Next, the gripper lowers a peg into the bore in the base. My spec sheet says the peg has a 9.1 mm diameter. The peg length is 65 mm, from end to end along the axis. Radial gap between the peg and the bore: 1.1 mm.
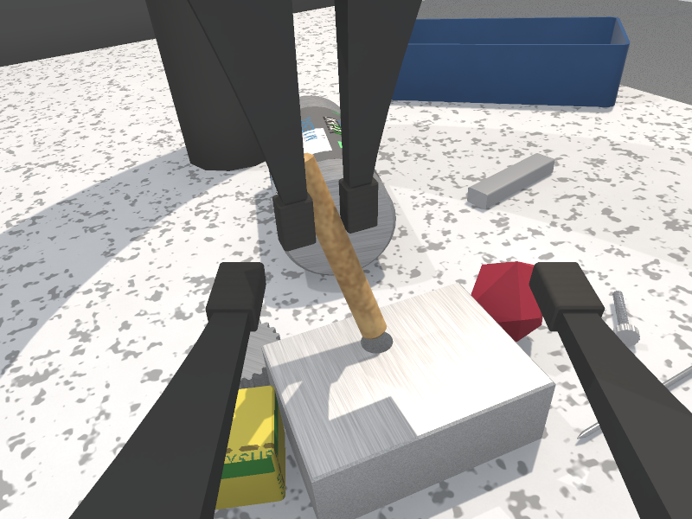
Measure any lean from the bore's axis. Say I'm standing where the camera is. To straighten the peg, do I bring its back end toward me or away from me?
Toward

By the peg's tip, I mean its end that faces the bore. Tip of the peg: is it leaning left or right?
Right.
